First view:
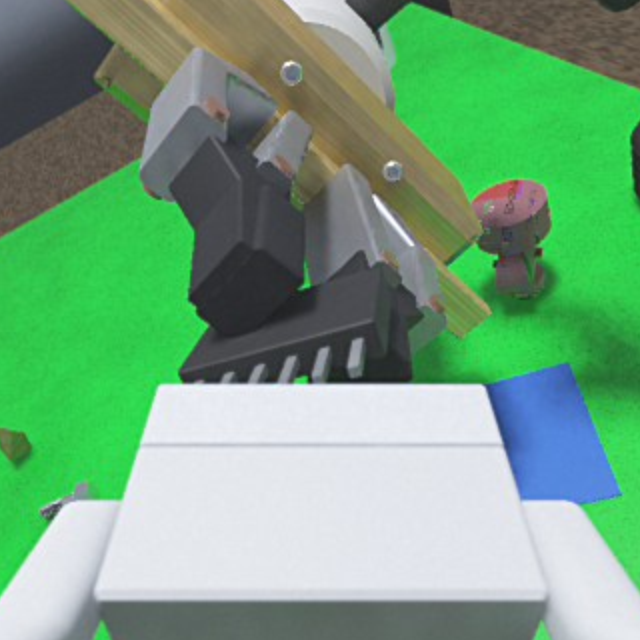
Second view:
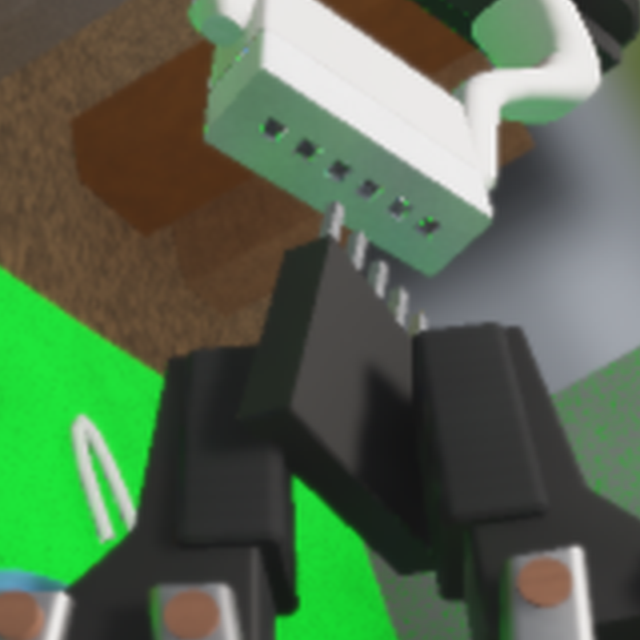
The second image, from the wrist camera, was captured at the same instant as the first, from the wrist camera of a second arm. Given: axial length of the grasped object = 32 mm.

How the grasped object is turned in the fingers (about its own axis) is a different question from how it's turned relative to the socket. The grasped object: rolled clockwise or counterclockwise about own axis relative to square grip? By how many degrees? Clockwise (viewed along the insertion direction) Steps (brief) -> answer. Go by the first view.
Across its leading end, its midline runs from (179, 415) to (360, 370)
Square in the fingers, that would run from (206, 448) to (333, 331)
So it's rolled about 28° counterclockwise
Answer: 28° counterclockwise
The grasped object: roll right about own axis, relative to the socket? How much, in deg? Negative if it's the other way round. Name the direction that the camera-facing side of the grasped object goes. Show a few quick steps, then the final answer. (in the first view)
Across its leading end, its midline runs from (179, 415) to (360, 370)
Matched to the socket, that would run from (170, 387) to (364, 401)
So it's rolled about 20° left
Answer: -20
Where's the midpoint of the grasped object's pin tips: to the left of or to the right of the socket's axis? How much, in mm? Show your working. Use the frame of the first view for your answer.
Leading end at (266, 394), socket at (321, 426)
Gap along the axis ≈ 10.4 mm
Pushed straight in, it lands at (260, 446)
Its miss has a component of 59.7 px left
Scale that way ≈ 8.14 px/mm
Offset = 59.7 / 8.14 = 7.3 mm
Answer: 7.3 mm left
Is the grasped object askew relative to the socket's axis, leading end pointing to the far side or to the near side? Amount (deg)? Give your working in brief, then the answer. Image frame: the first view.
Leading end at (266, 394)
30 mm back along its center line: (299, 310)
If it were straight, that would be at (277, 284)
The difference has a component of 22.5 px to the far side
At about 4.99 px/mm, that's 22.5 / 4.99 = 4.5 mm
Its back end leans asin(4.5 / 30) = 9° that way, so its leading end points to the near side
Answer: 9° to the near side
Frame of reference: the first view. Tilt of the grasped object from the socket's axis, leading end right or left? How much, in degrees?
8° left
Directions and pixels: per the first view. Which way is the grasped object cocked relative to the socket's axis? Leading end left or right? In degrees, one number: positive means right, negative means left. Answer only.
-8
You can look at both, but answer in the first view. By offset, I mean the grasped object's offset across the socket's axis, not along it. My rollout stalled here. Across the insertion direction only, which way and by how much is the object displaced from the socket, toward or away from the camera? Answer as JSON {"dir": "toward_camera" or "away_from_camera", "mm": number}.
{"dir": "away_from_camera", "mm": 3.8}
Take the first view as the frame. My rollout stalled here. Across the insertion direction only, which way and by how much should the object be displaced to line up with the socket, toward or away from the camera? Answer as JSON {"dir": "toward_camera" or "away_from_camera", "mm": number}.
{"dir": "toward_camera", "mm": 3.8}
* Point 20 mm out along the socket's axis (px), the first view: (321, 334)
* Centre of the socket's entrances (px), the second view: (354, 181)
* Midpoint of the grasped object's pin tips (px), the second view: (389, 278)
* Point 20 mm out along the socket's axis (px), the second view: (364, 290)
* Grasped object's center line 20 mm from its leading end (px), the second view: (367, 408)
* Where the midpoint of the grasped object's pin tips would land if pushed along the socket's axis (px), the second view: (382, 225)
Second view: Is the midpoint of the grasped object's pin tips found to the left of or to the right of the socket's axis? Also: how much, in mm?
3.0 mm right
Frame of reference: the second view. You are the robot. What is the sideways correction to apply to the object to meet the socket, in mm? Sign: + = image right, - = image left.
-3.0 mm
